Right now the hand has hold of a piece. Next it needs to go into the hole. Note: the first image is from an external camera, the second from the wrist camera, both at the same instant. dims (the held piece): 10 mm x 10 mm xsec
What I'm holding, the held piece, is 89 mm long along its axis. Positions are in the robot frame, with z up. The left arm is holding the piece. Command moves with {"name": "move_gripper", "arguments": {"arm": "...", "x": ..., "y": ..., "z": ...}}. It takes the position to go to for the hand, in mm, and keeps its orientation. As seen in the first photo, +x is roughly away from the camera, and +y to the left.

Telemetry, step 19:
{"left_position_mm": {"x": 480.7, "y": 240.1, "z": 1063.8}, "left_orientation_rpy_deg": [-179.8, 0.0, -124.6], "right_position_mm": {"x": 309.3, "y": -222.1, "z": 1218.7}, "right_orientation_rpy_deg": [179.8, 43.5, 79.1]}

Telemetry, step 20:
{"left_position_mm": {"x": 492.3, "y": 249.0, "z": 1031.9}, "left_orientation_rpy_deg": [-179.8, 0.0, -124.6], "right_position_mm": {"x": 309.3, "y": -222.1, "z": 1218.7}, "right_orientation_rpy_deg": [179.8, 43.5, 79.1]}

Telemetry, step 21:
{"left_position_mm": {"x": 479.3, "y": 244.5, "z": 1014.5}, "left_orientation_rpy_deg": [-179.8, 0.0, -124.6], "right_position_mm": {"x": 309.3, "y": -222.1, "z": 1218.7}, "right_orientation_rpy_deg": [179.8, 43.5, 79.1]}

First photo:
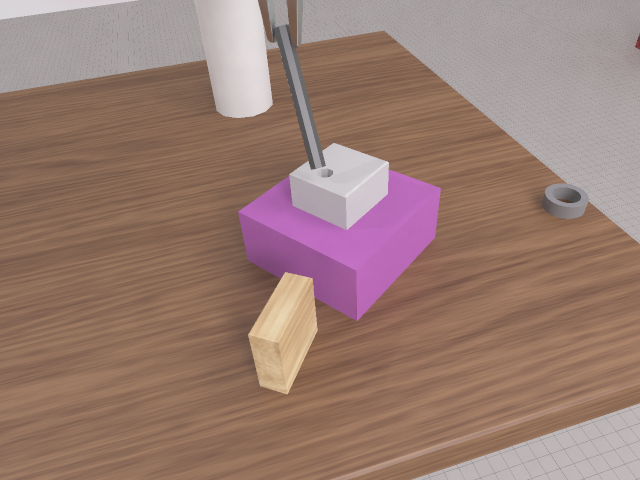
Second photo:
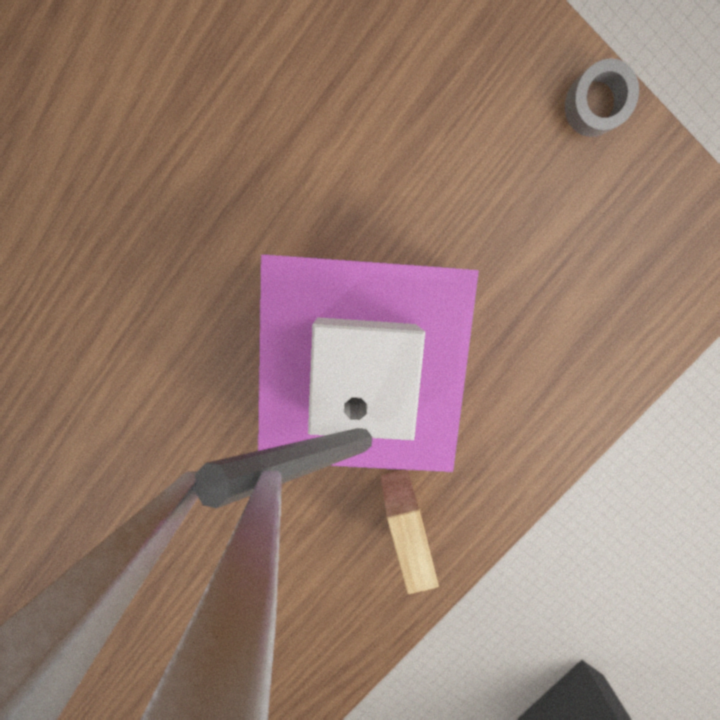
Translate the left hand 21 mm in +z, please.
{"name": "move_gripper", "arguments": {"arm": "left", "x": 479.3, "y": 244.5, "z": 1035.5}}
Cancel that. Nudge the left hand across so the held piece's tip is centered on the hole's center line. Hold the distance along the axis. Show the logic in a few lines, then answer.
Now at {"x": 479.3, "y": 244.5, "z": 1014.5}
Move by {"x": 9.9, "y": -3.9, "z": 0.0}
x: 479.3 + 9.9 = 489.2
y: 244.5 - 3.9 = 240.6
z: 1014.5 + 0.0 = 1014.5
Answer: {"name": "move_gripper", "arguments": {"arm": "left", "x": 489.2, "y": 240.6, "z": 1014.5}}
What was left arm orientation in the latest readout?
[-179.8, 0.0, -124.6]
